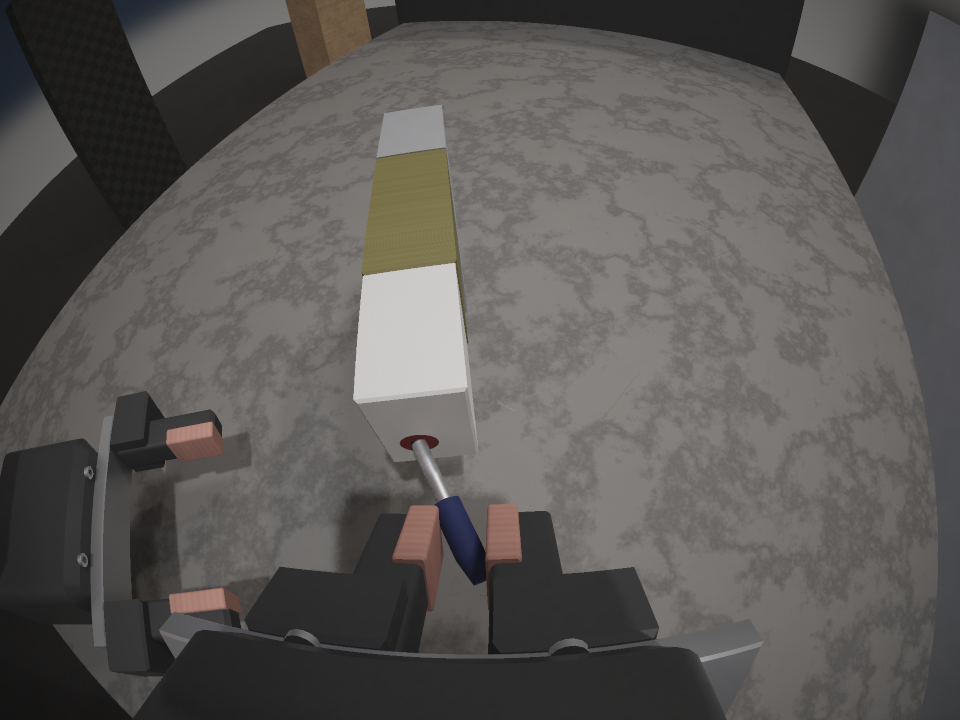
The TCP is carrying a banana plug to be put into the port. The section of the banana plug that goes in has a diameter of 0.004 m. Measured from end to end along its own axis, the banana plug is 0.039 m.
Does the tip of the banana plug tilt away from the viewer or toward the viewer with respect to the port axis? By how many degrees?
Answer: away, 3°
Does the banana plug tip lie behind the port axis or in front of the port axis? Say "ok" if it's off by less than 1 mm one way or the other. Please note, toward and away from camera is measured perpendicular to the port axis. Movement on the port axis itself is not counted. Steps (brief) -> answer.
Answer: Tip at [418, 441], port at [419, 443]
Gap along the axis ≈ 0.6 mm
Pushed straight in, it lands at [418, 439]
Its miss has a component of 3.5 px toward the viewer
Scale that way ≈ 1.55 px/mm
Offset = 3.5 / 1.55 = 2.3 mm
So: in front
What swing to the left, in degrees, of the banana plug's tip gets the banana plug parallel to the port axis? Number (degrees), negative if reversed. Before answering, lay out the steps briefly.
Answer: Tip at [418, 441]
30 mm back along its center line: [466, 547]
If it were straight, that would be at [424, 557]
The difference has a component of 42.6 px to the right
At about 4.32 px/mm, that's 42.6 / 4.32 = 9.9 mm
Its tail end leans asin(9.9 / 30) = 19° that way, so its tip points to the left
So: -19
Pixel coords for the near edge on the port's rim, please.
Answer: [419, 439]
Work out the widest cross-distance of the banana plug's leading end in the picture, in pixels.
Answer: 11 px
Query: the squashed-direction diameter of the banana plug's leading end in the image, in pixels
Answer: 5 px
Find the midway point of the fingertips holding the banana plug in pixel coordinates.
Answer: [464, 531]
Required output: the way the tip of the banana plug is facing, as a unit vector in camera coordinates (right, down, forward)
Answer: [-0.42, -0.75, 0.51]
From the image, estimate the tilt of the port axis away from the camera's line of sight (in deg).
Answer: 66°
